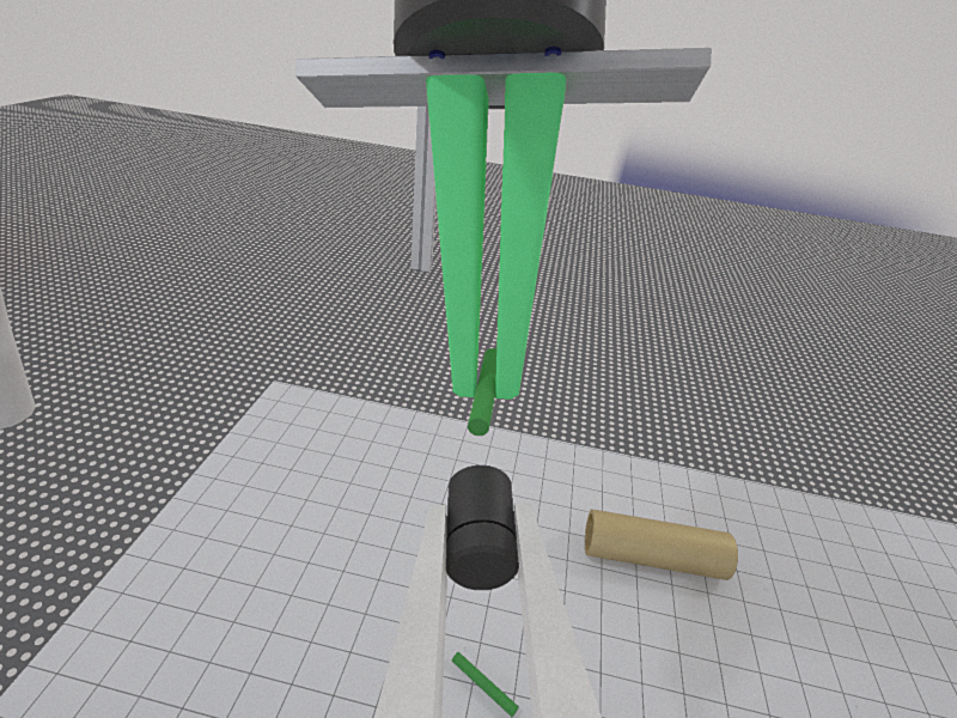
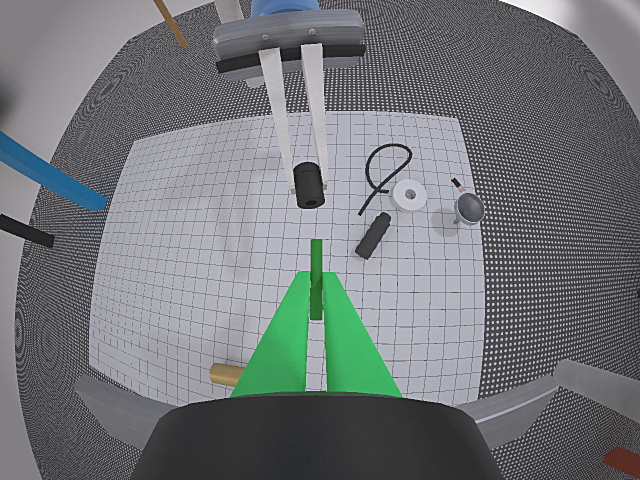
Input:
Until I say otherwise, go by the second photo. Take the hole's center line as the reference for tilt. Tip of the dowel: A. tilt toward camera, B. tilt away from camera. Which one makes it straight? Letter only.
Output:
B
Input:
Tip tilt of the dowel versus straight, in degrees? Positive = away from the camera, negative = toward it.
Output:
-6.2°
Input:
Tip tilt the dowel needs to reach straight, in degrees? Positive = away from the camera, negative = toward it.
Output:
+6.2°
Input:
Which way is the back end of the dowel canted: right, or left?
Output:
It's canted left.
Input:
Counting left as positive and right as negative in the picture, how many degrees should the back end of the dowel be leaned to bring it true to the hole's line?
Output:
-8.4°
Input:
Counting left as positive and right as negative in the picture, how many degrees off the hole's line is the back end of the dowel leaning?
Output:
8.4°
